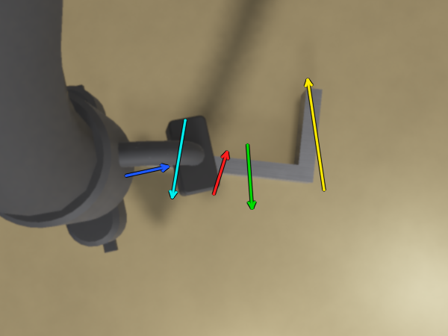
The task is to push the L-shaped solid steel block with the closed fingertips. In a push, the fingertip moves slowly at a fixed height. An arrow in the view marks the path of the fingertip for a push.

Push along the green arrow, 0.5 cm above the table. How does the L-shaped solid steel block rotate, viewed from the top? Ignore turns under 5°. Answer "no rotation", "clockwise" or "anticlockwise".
no rotation
